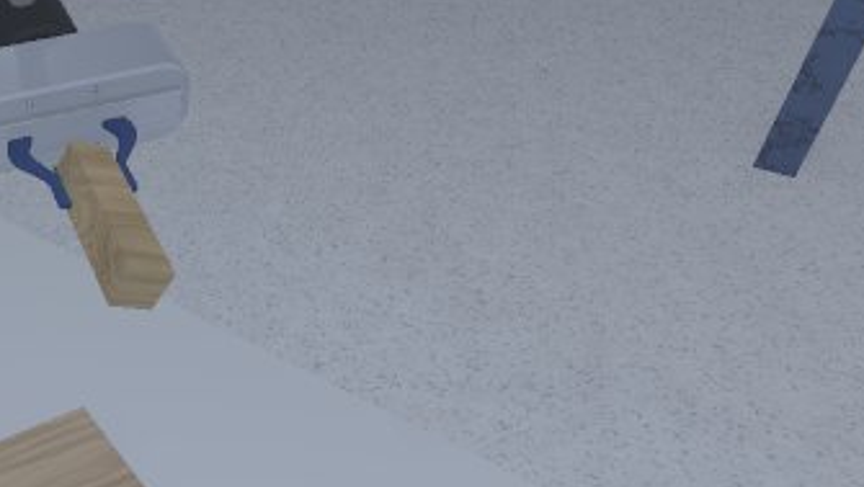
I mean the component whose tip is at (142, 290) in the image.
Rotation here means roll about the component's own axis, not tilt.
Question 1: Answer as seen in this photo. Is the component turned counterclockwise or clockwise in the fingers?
Clockwise

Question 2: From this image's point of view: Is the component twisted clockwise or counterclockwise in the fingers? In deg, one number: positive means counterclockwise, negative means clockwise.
-27
